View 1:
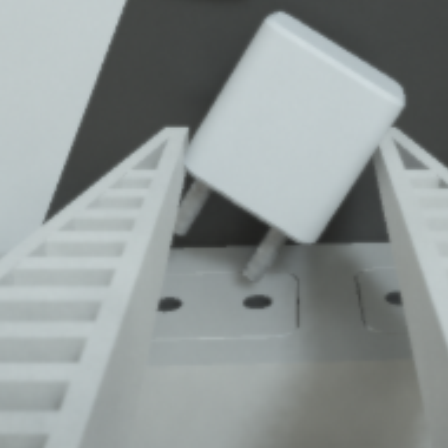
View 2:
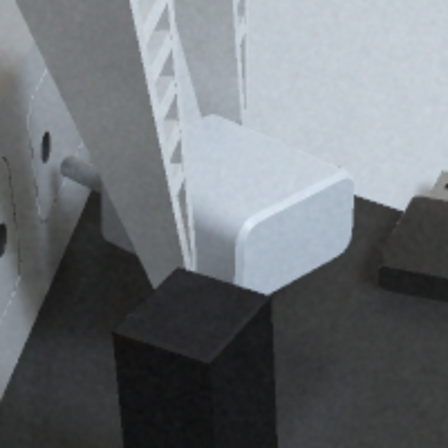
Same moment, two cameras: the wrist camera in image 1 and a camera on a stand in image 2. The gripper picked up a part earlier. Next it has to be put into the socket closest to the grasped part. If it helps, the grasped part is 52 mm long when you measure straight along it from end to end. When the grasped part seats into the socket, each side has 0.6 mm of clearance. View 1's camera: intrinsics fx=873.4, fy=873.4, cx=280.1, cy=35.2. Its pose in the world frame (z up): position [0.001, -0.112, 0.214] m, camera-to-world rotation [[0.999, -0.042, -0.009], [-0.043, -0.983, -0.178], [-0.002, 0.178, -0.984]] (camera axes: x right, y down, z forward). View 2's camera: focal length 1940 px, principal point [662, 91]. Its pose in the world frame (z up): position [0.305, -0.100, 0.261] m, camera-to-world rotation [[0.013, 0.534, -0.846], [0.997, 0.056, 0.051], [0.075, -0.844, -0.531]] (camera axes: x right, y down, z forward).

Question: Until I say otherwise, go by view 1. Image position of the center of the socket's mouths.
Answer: [212, 303]
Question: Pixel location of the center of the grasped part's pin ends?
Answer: [213, 253]
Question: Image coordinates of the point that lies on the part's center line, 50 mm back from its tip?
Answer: [335, 60]
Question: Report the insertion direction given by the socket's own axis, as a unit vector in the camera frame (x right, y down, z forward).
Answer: [0.03, 0.98, 0.18]
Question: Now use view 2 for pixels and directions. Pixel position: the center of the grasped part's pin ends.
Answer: [103, 149]
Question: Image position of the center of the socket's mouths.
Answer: [58, 120]
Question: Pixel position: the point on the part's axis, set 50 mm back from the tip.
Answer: [293, 236]
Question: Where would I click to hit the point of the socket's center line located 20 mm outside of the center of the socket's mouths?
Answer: [160, 127]
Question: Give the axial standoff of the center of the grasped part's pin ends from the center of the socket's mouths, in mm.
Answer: 8 mm
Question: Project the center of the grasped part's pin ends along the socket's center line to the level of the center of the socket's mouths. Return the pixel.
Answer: [61, 146]
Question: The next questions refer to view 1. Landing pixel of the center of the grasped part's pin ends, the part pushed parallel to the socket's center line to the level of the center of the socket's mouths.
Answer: [214, 289]
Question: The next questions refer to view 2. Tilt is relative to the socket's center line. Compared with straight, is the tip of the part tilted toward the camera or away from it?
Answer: The tip is tilted 29° away from the camera.
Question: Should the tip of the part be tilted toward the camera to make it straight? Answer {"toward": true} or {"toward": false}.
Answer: {"toward": true}
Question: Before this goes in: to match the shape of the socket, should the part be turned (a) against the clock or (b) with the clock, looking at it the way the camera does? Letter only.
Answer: a
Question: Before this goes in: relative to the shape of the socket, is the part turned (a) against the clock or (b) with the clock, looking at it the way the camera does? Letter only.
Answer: b
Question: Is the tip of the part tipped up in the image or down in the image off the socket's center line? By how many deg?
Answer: Up, 16 degrees
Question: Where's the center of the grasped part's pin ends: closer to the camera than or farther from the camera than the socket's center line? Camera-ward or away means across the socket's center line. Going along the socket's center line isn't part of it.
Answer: Farther
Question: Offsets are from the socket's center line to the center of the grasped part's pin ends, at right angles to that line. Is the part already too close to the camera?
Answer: No
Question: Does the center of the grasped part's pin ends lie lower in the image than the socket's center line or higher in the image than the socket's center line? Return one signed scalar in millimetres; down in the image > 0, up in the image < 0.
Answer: 5
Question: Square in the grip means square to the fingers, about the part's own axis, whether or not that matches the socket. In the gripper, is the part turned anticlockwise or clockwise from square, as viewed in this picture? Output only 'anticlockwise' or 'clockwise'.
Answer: clockwise
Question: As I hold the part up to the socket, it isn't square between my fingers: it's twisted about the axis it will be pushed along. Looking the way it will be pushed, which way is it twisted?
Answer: Clockwise
